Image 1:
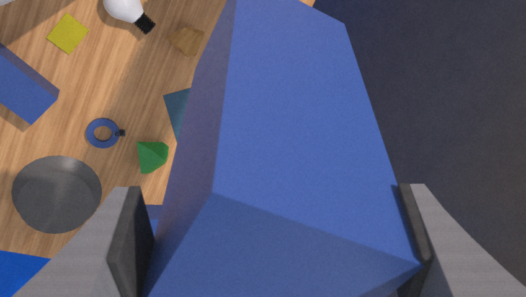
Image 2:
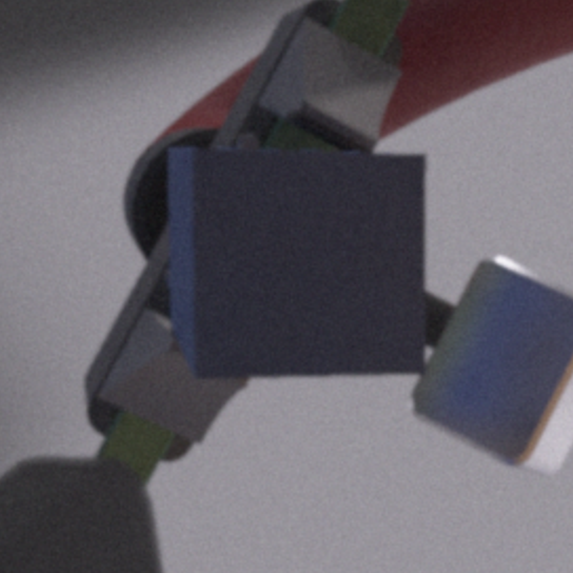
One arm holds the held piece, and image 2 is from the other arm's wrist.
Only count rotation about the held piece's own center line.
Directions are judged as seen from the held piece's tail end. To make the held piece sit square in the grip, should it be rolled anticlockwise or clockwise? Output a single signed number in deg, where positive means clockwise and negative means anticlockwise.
-28
